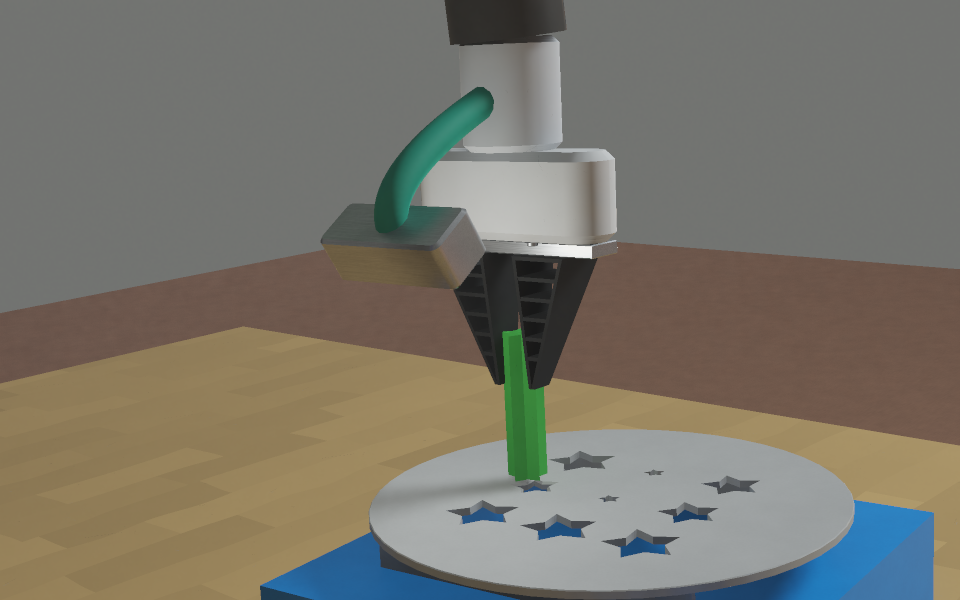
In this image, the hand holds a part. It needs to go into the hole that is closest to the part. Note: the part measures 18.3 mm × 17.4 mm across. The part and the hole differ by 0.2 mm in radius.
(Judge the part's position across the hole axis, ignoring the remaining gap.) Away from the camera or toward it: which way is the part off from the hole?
away

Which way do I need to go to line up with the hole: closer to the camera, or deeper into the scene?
Closer to the camera.

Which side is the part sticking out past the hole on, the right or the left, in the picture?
left

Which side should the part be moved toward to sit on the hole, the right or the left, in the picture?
right
